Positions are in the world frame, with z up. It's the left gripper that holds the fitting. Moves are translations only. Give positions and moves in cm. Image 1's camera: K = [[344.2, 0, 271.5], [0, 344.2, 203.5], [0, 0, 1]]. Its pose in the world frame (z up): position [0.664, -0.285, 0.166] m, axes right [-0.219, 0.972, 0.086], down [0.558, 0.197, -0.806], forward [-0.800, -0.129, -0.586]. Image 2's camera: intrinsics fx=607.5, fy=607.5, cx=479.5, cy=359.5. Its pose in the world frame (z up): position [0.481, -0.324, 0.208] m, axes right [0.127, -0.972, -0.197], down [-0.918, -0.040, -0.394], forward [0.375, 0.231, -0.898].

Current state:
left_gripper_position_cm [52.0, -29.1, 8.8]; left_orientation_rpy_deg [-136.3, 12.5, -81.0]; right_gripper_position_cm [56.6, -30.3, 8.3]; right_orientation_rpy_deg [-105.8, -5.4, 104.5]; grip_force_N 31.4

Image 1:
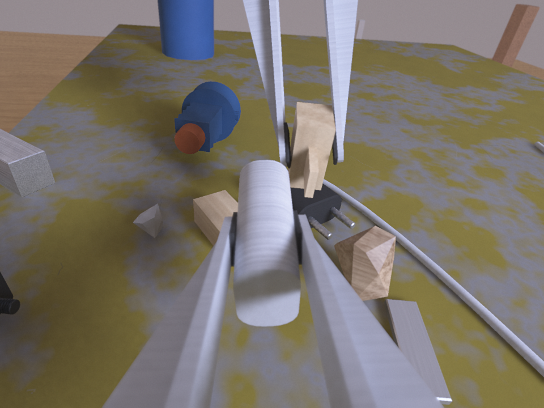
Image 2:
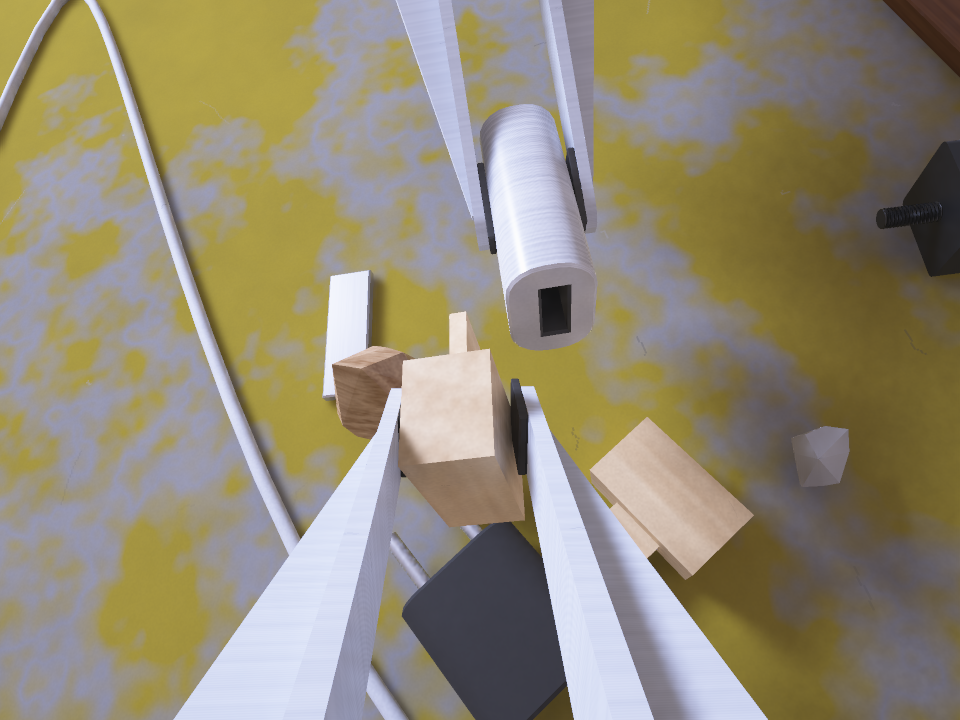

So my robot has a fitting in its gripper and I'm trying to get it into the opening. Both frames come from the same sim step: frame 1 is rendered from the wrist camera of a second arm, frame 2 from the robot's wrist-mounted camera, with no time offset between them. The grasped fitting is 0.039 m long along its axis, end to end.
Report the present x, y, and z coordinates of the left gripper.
[52.0, -29.1, 8.8]
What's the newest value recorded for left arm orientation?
[-136.3, 12.5, -81.0]
